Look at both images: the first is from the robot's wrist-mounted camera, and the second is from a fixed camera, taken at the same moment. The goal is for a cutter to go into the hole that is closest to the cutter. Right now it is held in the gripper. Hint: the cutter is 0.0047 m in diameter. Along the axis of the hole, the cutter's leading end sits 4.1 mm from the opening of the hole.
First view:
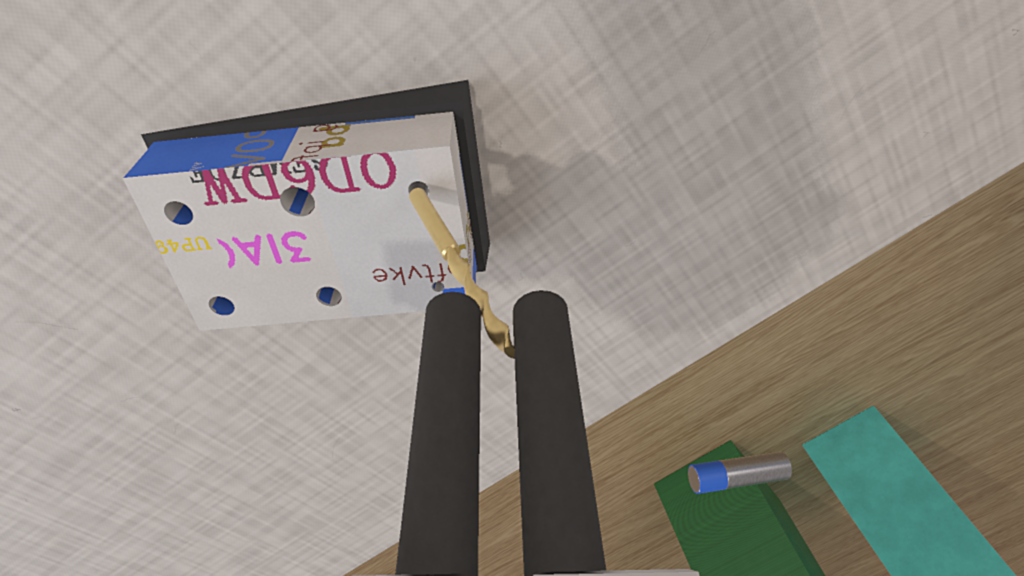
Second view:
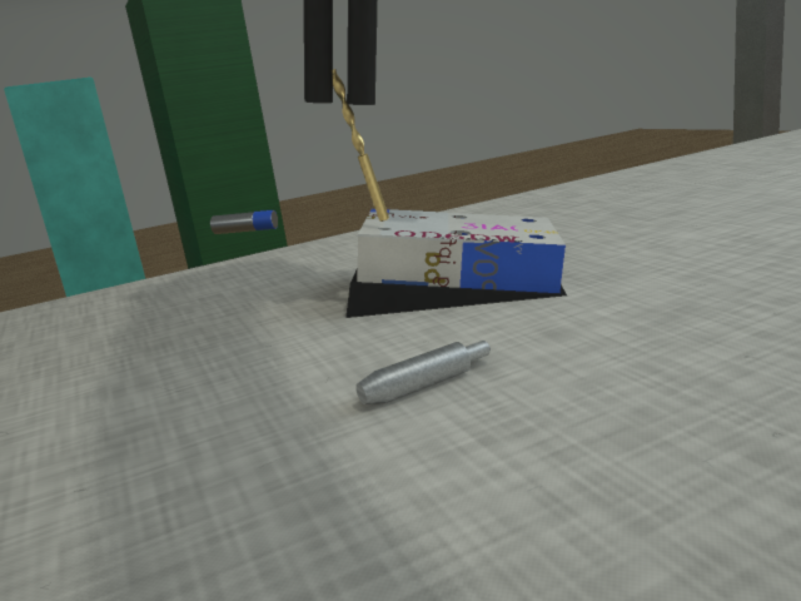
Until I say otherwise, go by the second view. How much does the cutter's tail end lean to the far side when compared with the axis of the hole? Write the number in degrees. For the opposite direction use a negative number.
3
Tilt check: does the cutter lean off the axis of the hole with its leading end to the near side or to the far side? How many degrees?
Near side, 3°
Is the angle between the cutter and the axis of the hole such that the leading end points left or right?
Right
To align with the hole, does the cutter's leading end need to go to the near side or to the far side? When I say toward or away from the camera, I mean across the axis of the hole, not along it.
Far side
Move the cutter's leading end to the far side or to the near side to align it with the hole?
Far side
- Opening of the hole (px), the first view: (418, 190)
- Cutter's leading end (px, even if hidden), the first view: (416, 195)
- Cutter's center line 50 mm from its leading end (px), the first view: (482, 304)
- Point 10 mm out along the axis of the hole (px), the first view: (415, 209)
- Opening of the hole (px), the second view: (384, 228)
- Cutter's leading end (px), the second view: (384, 220)
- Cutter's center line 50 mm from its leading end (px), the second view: (346, 108)
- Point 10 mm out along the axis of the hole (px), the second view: (385, 206)
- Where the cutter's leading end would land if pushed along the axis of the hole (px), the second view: (384, 229)
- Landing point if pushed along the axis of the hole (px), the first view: (418, 187)
